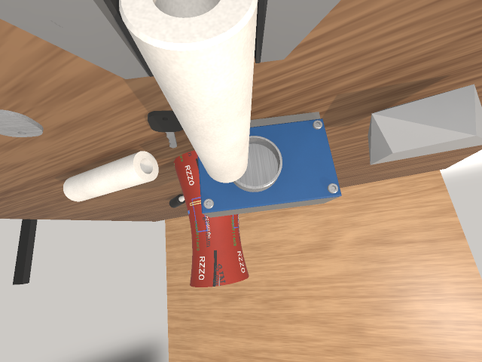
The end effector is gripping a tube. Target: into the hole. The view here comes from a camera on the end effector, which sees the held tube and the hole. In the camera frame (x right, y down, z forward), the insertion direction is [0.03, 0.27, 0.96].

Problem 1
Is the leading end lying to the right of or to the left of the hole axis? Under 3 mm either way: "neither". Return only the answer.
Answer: left
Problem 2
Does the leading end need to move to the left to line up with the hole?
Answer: no
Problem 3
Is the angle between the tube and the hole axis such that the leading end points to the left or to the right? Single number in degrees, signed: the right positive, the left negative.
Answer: -1
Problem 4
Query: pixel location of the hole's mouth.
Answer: (254, 161)
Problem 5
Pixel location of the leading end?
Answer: (226, 162)
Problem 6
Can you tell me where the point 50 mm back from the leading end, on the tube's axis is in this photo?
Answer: (217, 124)
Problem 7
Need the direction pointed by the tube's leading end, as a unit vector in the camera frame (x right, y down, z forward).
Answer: [0.01, 0.27, 0.96]
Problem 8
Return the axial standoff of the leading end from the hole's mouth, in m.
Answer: 0.0004 m
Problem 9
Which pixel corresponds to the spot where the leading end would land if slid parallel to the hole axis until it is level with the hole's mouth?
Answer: (226, 162)
